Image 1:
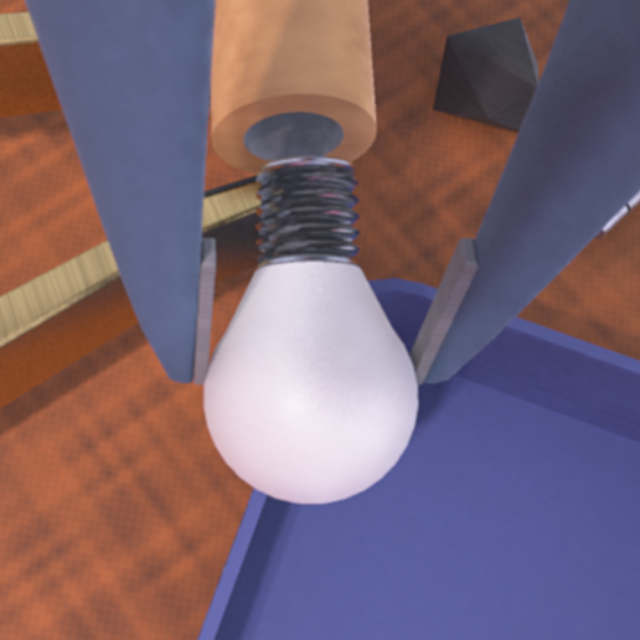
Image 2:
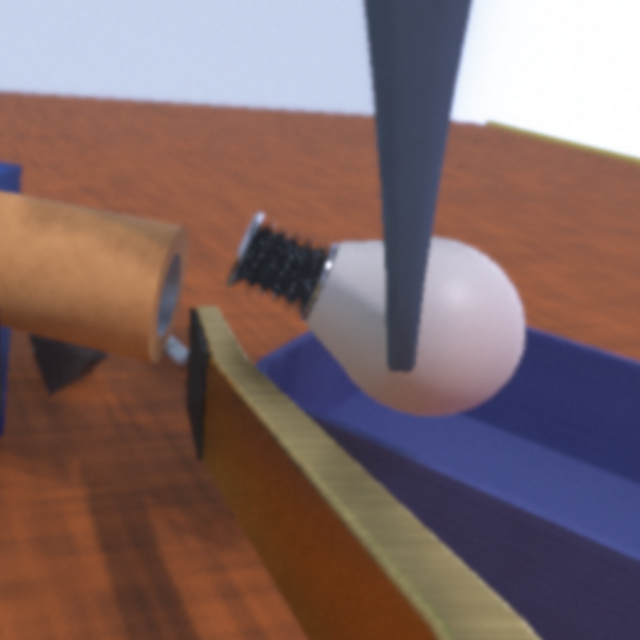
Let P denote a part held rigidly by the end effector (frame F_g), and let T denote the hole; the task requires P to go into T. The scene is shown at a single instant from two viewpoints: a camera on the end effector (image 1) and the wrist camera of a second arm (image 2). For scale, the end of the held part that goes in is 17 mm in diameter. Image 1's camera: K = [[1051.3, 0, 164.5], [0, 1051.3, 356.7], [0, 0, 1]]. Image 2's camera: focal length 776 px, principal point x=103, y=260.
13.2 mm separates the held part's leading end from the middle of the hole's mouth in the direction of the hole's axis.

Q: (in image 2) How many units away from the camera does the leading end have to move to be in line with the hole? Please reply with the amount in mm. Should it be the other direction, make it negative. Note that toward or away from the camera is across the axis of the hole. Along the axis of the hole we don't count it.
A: 4.1
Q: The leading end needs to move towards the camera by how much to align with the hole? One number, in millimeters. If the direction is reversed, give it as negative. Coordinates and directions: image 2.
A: -4.1
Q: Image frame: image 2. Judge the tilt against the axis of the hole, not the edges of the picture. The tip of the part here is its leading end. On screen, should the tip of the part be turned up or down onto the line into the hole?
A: down
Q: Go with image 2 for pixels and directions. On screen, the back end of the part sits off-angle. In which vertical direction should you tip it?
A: Up
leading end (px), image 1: x=306, y=169
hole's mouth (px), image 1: x=293, y=138
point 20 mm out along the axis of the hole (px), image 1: x=297, y=240
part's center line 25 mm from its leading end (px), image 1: x=308, y=320
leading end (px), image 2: x=241, y=249
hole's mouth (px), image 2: x=169, y=295
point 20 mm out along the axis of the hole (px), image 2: x=264, y=315
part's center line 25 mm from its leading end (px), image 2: x=361, y=299
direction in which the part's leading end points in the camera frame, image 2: [-0.90, -0.40, 0.20]
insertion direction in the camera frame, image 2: [-0.94, -0.20, 0.28]
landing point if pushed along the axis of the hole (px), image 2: x=178, y=236
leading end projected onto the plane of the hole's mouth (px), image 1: x=303, y=99
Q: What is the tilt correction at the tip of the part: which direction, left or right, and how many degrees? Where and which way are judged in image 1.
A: Left, 2°
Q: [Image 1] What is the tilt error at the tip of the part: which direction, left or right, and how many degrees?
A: Right, 2°
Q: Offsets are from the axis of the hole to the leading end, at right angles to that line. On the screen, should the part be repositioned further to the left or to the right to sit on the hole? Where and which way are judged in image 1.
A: It should be repositioned further to the left.
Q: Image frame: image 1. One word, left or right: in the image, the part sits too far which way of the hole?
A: right
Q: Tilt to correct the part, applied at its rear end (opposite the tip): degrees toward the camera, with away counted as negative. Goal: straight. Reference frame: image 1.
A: 12°
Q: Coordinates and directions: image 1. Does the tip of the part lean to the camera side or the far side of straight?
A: It leans to the camera side, by 12°.
